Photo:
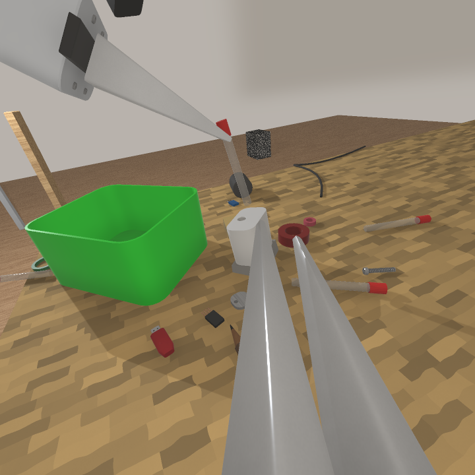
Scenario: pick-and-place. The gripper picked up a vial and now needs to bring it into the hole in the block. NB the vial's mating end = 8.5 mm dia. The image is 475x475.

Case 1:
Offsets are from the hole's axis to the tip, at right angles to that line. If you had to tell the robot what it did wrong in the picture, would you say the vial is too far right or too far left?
I'd say it's too far right.
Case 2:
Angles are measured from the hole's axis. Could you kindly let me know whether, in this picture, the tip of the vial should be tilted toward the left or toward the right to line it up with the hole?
The tip should be tilted toward the left.
